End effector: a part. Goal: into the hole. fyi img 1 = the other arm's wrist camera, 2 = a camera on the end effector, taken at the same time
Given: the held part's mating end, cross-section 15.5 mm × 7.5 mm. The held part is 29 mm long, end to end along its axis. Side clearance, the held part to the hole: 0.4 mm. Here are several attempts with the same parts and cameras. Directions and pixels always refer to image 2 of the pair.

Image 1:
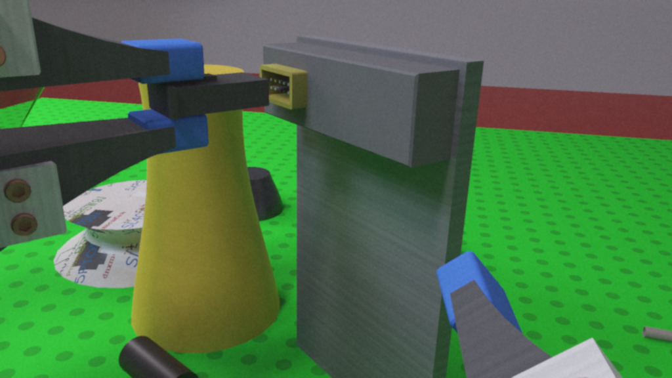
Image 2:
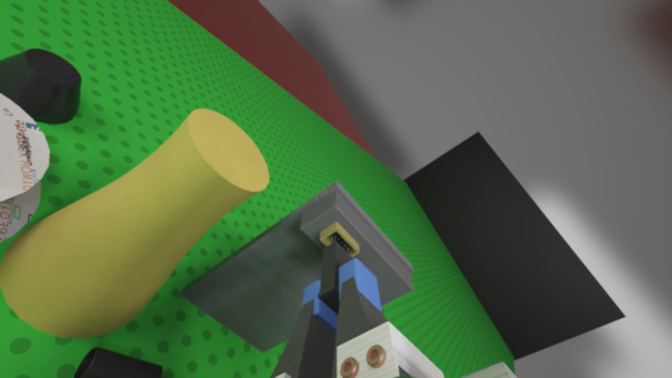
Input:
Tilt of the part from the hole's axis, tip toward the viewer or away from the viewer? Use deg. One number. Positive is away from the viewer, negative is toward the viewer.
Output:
0
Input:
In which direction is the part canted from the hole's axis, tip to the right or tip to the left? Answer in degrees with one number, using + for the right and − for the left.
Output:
0
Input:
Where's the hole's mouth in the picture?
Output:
(339, 245)

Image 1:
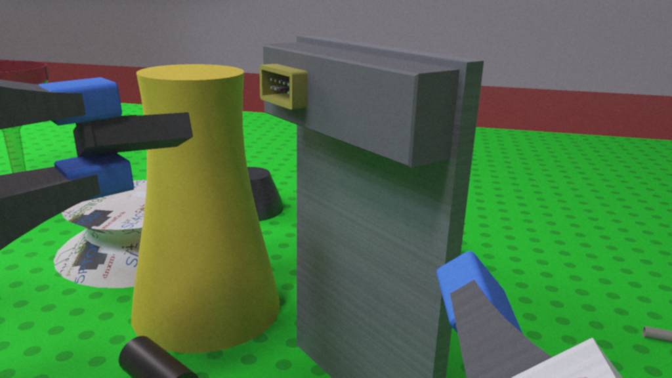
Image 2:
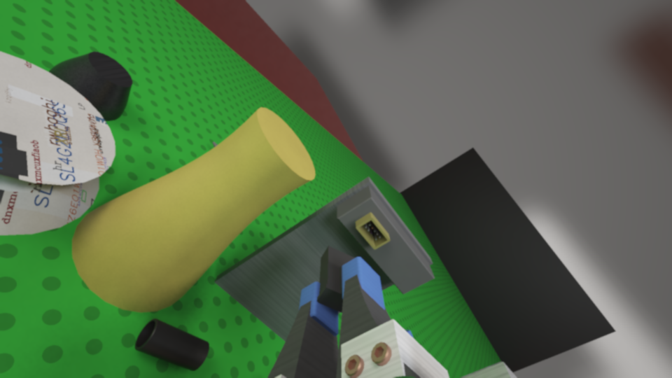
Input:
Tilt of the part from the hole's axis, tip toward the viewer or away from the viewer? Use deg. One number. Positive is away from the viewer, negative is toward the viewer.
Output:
3
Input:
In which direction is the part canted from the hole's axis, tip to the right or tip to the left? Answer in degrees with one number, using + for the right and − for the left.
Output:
-1
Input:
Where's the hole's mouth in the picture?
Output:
(373, 234)

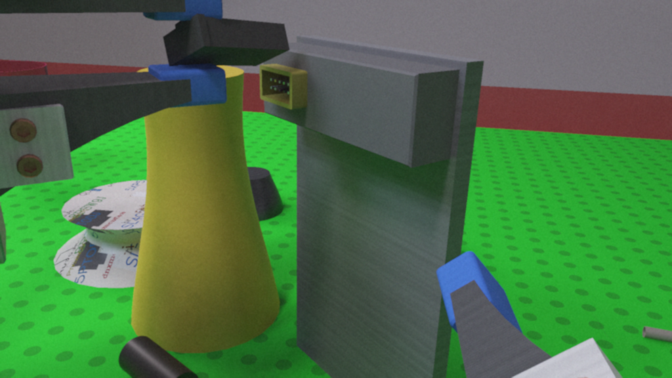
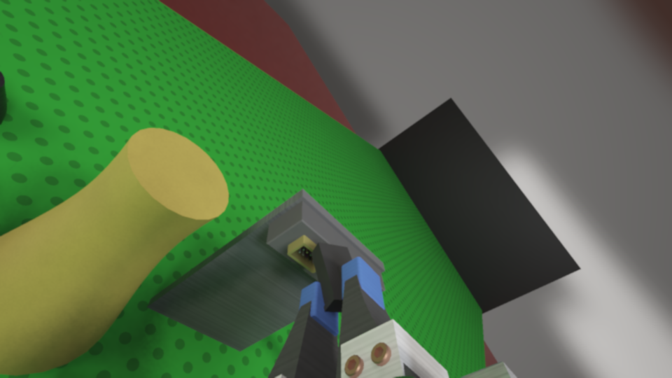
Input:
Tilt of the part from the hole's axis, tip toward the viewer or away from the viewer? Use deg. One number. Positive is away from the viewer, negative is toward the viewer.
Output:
-5
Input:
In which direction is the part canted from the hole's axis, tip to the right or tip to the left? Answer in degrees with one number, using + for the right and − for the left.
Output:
-11
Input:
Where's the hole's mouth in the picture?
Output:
(308, 258)

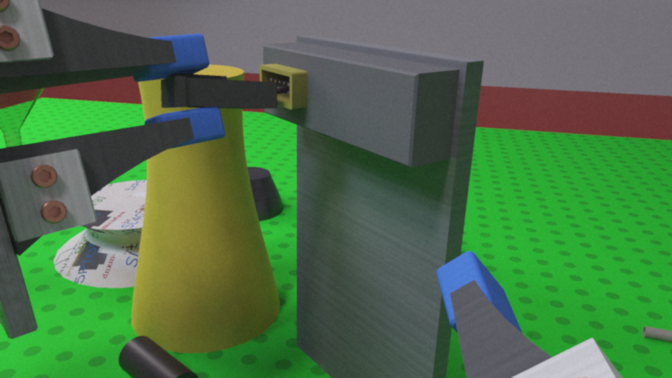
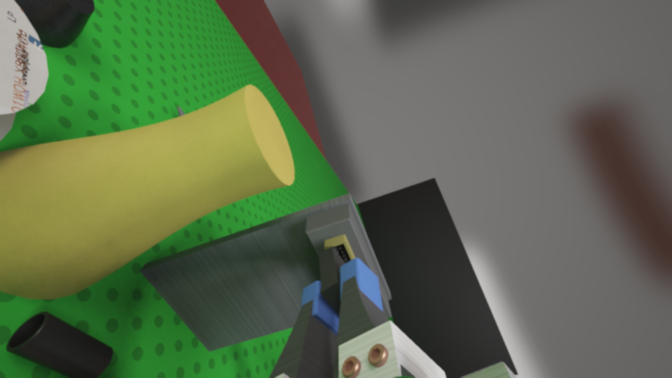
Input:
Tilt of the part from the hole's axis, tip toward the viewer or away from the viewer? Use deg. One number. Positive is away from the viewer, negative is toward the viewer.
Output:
8
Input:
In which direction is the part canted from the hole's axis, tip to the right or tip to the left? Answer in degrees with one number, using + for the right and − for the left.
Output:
-4
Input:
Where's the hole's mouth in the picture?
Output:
(341, 258)
